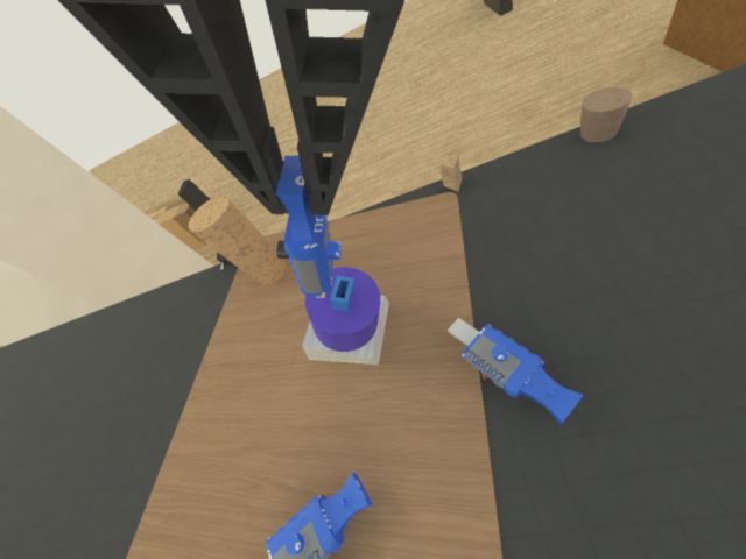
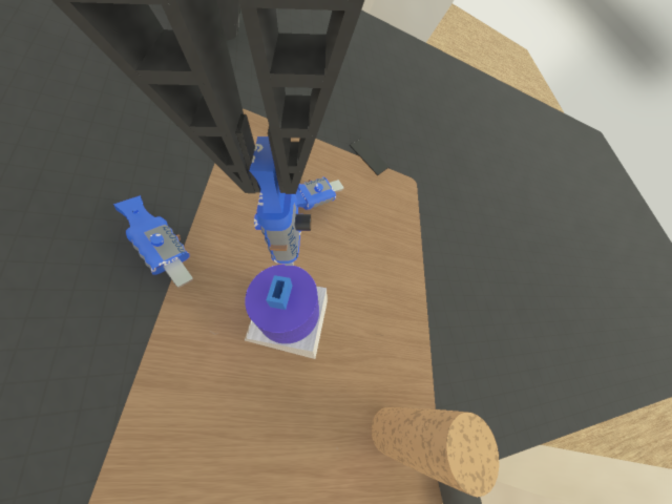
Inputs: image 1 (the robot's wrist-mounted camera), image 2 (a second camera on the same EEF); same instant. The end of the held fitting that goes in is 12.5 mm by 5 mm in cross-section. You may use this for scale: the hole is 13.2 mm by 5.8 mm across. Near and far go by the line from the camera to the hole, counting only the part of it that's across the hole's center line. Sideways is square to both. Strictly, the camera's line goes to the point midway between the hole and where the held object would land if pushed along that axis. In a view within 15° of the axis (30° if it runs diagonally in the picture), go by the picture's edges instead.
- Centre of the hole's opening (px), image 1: [342, 288]
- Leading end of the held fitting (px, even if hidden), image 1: [321, 289]
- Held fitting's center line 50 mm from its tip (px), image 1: [308, 235]
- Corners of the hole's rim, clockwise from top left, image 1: [340, 279], [348, 281], [344, 298], [335, 296]
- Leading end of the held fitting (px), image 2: [290, 257]
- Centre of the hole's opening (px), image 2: [278, 289]
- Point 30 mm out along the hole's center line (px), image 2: [270, 270]
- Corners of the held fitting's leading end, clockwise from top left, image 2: [287, 249], [294, 249], [293, 265], [285, 265]
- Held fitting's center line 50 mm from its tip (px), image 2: [278, 208]
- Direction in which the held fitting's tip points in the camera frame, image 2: [-0.03, 0.50, 0.86]
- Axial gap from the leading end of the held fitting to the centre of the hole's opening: 22.8 mm
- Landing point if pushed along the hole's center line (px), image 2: [294, 272]
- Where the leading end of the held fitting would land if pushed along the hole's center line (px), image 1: [325, 305]

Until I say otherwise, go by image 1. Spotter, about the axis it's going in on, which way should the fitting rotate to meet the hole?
Clockwise

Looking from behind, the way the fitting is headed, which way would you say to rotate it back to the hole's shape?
Clockwise.

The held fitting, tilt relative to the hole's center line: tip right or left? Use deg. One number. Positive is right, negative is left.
1

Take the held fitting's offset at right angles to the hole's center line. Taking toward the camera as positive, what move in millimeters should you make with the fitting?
-10.4 mm

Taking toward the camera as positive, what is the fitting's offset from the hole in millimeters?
10.4 mm

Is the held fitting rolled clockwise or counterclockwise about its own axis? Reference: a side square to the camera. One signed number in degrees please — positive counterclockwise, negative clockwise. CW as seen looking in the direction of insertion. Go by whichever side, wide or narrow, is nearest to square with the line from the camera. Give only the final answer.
-17
